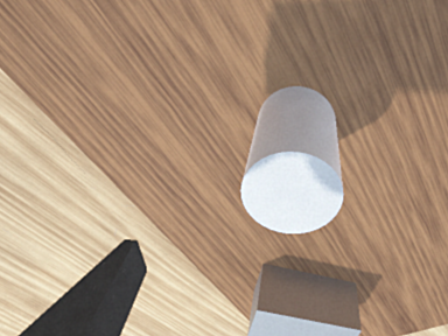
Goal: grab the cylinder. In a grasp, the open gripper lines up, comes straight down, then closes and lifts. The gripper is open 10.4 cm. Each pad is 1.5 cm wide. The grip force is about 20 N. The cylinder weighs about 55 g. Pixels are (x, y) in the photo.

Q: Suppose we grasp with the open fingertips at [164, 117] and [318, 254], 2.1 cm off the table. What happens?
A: The fingers miss it, and close on air.
